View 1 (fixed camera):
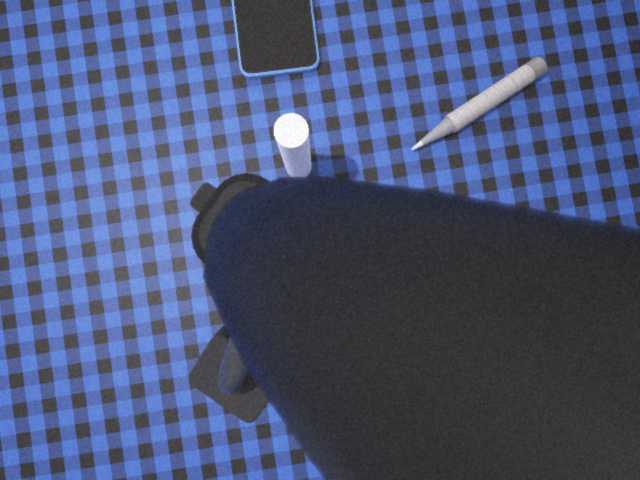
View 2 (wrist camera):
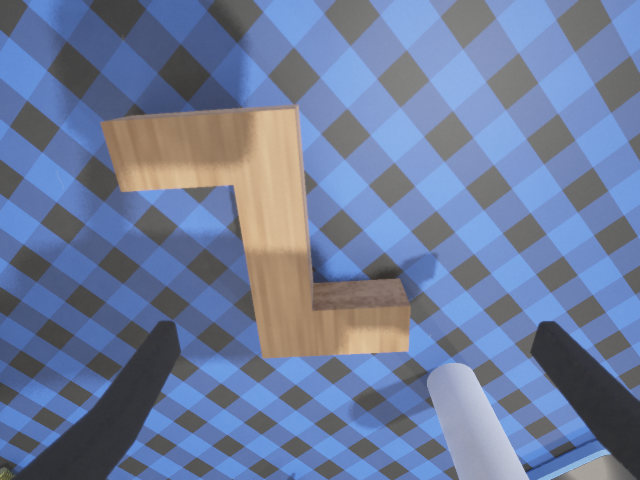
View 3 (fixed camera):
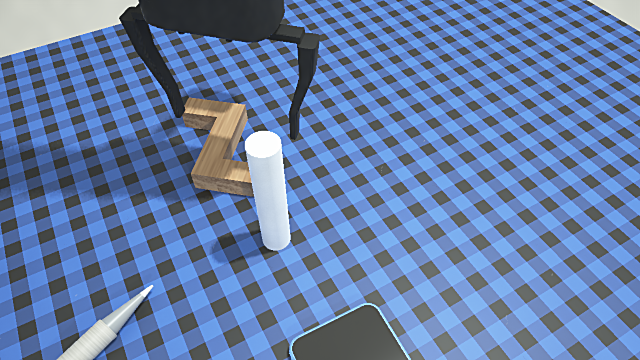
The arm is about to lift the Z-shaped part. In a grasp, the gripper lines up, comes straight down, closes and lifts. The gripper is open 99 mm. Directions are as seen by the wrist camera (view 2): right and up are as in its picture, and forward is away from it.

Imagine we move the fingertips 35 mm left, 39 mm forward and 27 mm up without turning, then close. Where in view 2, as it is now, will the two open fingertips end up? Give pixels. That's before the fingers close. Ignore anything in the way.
[127, 241] and [382, 241]

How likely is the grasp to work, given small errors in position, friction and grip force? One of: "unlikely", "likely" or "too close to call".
likely

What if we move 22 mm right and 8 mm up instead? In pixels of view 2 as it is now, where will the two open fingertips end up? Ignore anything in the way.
[257, 308] and [613, 308]

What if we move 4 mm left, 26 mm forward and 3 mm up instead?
[196, 309] and [478, 310]

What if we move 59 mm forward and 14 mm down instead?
[230, 334] and [455, 334]

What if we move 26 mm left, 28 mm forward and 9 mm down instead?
[135, 343] and [414, 343]

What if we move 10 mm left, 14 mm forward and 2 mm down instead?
[164, 332] and [476, 332]

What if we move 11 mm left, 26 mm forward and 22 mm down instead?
[175, 381] and [458, 381]
